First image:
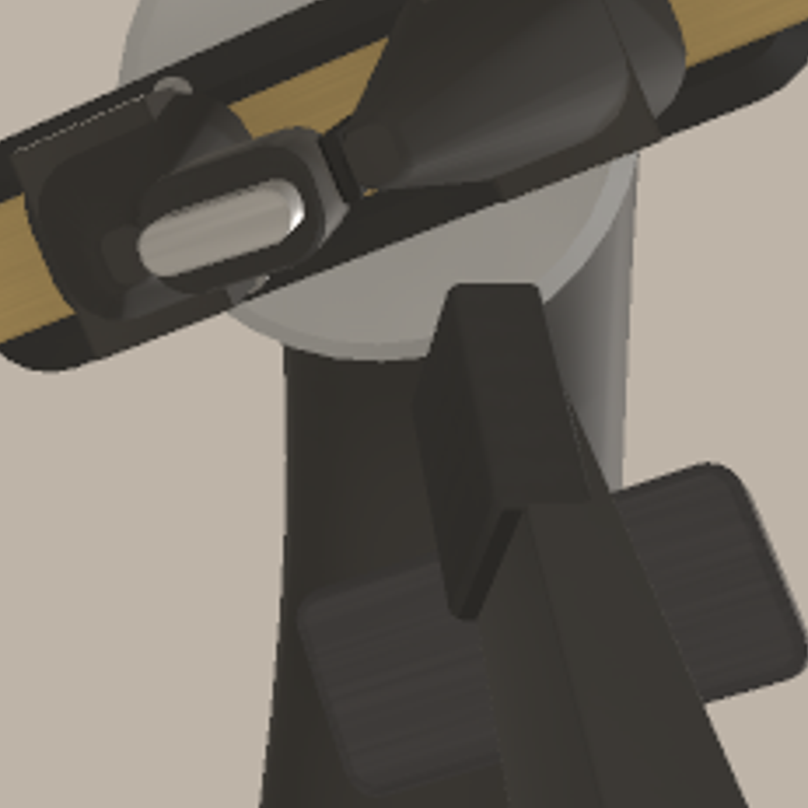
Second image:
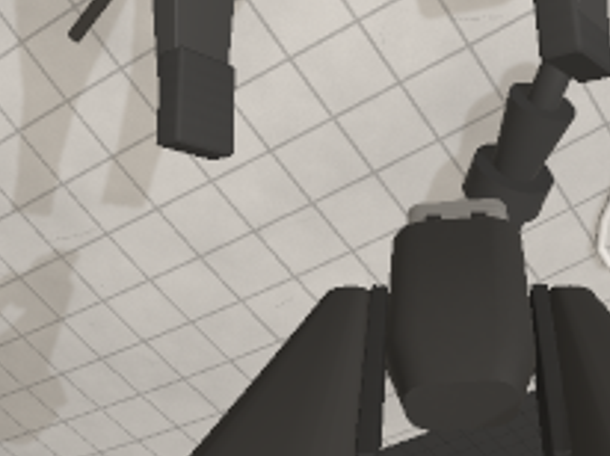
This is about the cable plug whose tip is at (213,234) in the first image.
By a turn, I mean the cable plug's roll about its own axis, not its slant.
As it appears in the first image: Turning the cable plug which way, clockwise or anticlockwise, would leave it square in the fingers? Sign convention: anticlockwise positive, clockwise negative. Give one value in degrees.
+5
